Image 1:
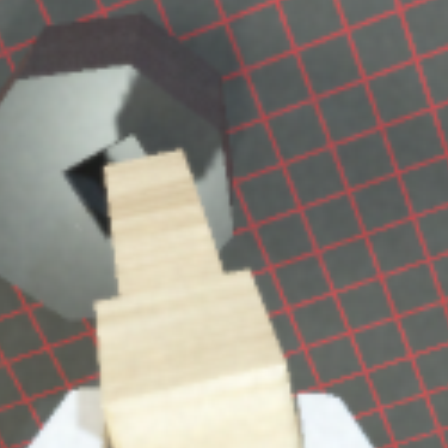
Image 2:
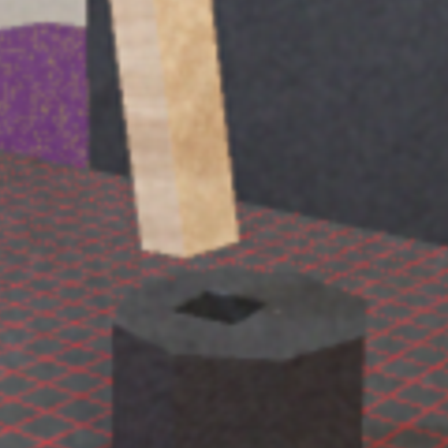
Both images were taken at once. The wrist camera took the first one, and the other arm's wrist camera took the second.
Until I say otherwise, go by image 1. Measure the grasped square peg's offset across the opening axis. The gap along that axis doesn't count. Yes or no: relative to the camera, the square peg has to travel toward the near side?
No
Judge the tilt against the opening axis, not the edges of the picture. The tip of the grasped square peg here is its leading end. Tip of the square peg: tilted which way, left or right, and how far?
7° to the left
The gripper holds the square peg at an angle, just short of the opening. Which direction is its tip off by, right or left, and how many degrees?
Left, 7 degrees
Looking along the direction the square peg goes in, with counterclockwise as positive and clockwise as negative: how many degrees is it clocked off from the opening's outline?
-20°
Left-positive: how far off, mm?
-5.9 mm
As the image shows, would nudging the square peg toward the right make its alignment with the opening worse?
Yes
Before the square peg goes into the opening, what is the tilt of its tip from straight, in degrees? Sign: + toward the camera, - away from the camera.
-5°
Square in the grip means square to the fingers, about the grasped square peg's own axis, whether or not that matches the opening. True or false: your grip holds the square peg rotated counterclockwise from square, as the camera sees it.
True
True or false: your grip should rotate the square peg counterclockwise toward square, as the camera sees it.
False
